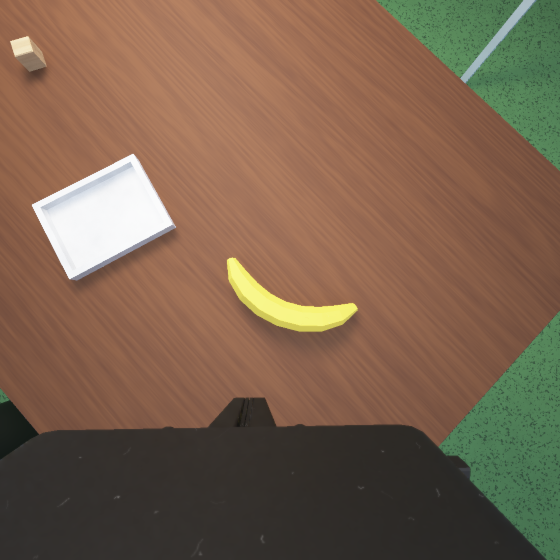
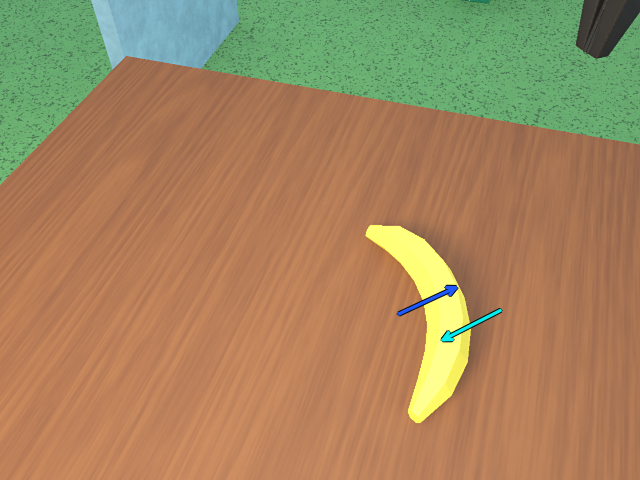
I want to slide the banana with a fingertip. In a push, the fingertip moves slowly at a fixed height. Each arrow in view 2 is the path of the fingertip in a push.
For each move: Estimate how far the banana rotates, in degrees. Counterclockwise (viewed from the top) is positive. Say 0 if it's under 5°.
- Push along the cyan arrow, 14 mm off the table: -19
